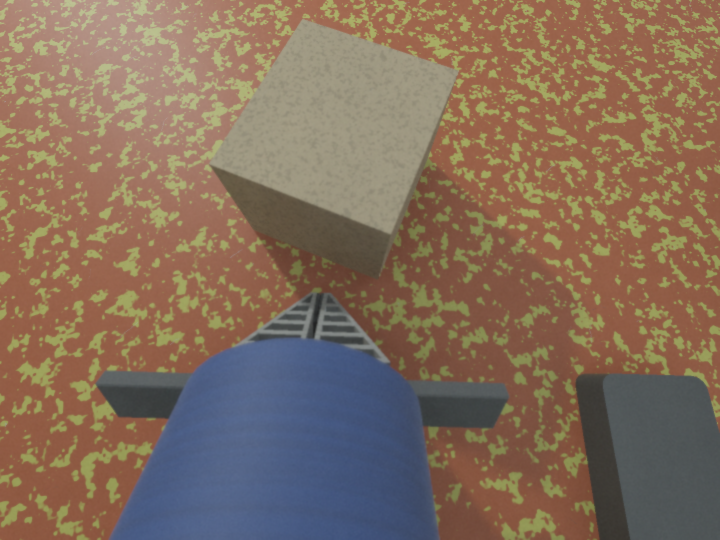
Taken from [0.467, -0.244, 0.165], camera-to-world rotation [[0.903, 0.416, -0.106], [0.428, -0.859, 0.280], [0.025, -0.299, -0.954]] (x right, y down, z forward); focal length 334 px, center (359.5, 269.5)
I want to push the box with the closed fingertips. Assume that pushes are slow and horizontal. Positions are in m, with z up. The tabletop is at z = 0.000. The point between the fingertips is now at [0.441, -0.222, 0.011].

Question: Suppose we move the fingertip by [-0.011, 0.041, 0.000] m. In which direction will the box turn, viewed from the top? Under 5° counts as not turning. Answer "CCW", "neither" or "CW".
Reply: neither

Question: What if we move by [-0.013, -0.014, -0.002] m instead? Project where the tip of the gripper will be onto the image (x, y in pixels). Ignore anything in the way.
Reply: [281, 321]

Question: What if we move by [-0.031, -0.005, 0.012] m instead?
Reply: [250, 281]

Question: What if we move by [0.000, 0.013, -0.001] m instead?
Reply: [334, 281]

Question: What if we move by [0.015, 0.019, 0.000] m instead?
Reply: [367, 283]
